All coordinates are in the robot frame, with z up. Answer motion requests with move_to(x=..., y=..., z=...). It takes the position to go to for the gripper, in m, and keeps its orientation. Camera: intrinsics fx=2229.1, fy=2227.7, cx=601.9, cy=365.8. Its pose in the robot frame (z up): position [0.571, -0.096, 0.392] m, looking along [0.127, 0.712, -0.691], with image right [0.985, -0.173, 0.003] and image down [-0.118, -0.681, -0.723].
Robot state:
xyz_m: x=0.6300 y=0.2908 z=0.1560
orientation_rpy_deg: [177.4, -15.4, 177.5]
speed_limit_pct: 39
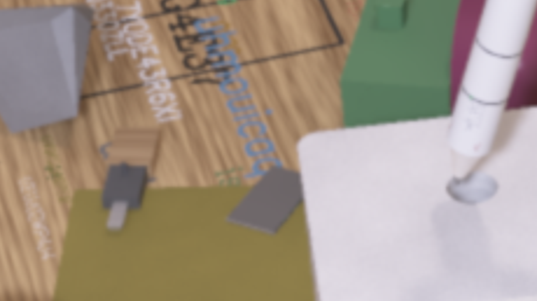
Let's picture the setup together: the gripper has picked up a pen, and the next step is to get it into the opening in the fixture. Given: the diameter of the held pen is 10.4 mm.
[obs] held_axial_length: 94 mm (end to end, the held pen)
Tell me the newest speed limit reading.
39%
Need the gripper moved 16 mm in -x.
move_to(x=0.6140, y=0.2908, z=0.1560)
